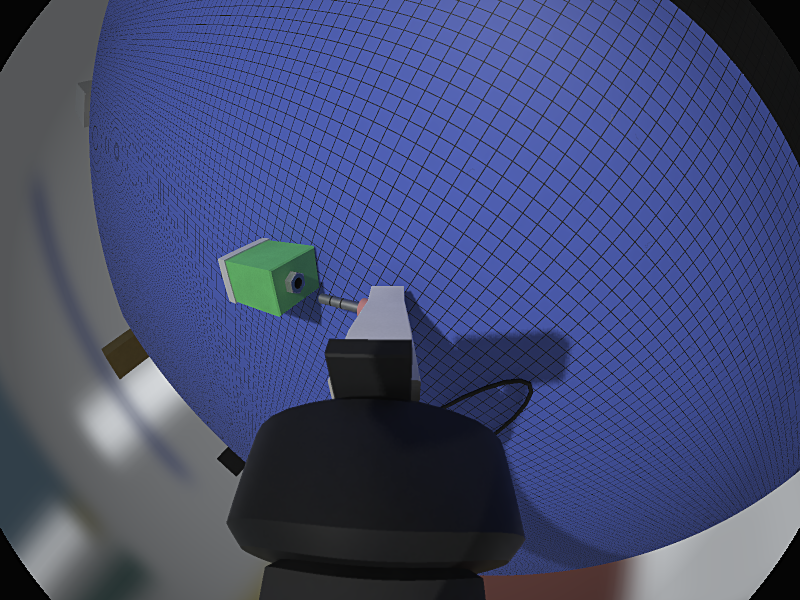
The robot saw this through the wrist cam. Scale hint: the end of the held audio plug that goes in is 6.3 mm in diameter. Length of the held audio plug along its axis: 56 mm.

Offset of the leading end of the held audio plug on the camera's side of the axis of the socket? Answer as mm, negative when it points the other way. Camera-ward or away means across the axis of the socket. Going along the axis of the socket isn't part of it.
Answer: -10

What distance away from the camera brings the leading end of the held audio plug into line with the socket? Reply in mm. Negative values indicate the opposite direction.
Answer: -10

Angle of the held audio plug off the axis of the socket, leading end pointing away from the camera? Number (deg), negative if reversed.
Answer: 0

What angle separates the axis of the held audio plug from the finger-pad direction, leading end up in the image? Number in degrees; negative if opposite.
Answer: 0
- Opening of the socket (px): (298, 283)
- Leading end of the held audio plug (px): (320, 297)
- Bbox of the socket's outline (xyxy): [294, 277, 302, 288]
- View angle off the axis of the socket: 49°
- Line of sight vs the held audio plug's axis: 54°
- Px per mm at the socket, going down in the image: 1.7
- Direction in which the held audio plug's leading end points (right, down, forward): [-0.92, -0.20, 0.34]
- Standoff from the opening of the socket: 12 mm
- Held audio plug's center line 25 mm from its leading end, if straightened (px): (354, 306)
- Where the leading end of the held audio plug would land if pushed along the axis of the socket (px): (306, 294)
